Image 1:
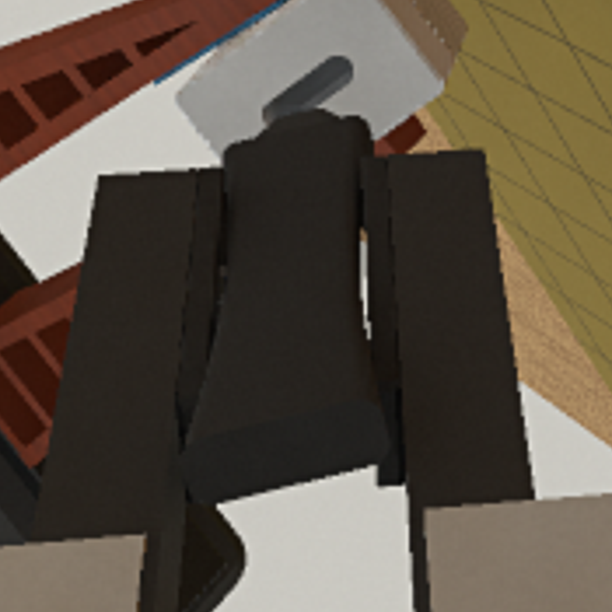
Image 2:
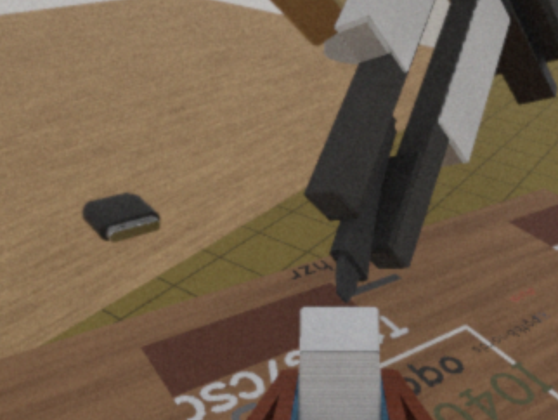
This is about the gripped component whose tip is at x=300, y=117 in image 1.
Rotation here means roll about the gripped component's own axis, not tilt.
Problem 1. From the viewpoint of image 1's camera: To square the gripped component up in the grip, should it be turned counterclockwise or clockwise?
Clockwise

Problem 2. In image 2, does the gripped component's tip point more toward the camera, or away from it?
Toward

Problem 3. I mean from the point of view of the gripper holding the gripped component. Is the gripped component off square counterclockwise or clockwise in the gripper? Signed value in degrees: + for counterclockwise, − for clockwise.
10.1
